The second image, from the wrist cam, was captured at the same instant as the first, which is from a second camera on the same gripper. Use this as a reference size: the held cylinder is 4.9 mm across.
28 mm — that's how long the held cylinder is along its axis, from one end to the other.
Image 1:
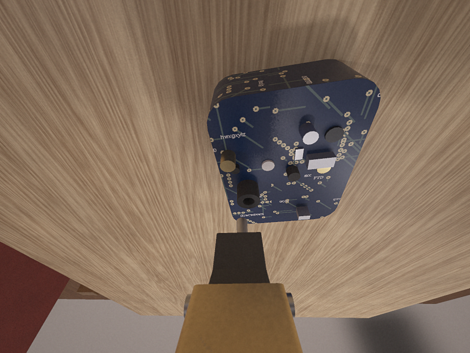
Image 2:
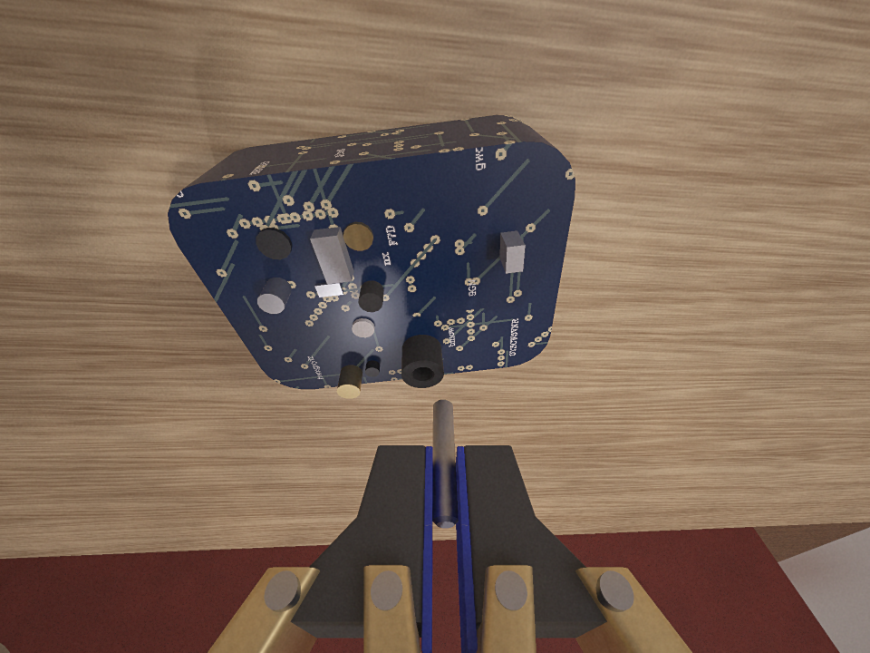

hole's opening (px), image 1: [248, 201]
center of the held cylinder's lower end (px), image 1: [241, 219]
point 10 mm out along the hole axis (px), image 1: [249, 220]
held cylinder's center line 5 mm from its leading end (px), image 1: [242, 228]
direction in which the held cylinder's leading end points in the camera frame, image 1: [0.00, -0.66, 0.75]
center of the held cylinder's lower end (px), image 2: [442, 403]
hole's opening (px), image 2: [422, 374]
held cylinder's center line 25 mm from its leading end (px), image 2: [445, 510]
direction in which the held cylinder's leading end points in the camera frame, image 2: [0.00, -0.66, 0.75]
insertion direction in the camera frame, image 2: [-0.06, -0.66, 0.75]
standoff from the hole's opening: 6.6 mm
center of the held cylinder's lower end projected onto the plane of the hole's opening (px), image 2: [440, 382]
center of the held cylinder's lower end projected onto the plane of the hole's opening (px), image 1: [241, 207]
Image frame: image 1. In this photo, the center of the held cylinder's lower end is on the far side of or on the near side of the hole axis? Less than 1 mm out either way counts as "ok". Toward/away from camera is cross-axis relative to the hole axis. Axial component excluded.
far side
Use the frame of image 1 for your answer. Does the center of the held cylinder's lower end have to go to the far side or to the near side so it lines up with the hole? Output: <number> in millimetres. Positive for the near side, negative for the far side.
4.7
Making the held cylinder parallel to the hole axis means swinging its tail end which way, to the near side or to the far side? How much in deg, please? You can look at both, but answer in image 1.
far side, 3°
